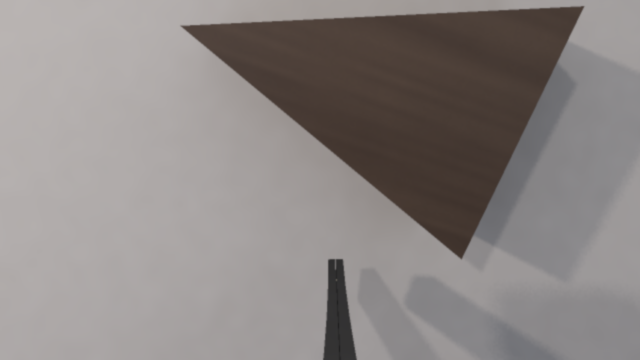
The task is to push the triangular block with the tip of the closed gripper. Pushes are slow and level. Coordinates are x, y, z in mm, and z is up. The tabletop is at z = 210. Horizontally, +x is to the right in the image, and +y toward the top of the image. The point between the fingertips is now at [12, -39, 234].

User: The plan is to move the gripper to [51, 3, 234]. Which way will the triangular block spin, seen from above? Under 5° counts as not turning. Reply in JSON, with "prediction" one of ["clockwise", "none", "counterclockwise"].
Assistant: {"prediction": "counterclockwise"}

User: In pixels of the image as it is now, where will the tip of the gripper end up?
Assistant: [457, 158]

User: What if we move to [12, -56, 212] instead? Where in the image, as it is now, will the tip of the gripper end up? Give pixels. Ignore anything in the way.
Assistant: [334, 287]

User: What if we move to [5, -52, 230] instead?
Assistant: [314, 303]

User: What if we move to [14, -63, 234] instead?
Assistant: [339, 335]
